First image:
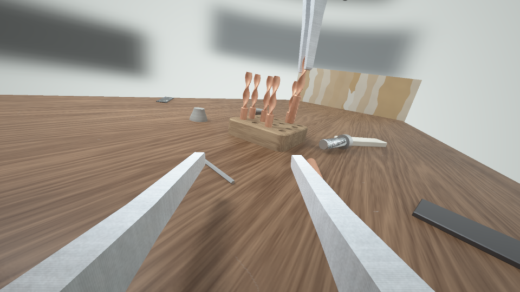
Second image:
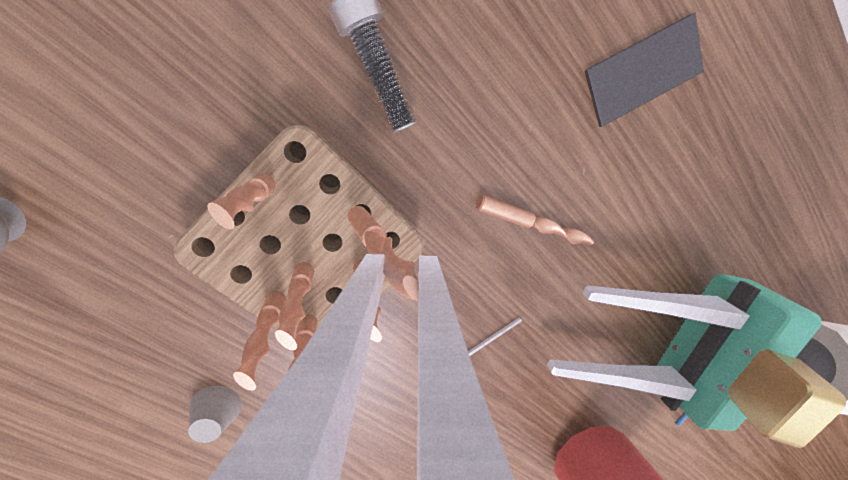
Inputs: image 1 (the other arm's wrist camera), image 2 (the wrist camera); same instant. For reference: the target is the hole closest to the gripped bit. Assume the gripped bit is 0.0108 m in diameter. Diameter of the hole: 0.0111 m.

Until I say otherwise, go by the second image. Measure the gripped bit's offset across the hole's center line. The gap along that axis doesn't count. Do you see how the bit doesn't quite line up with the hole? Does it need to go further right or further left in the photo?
It needs to go further right.
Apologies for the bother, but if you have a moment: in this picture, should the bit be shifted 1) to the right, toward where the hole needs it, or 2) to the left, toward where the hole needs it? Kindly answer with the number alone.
1
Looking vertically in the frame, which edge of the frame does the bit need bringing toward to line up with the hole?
The bottom edge
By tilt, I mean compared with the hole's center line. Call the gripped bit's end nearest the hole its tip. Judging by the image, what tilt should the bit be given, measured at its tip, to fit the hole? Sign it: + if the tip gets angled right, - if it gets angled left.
8°
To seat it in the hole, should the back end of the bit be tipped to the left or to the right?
left
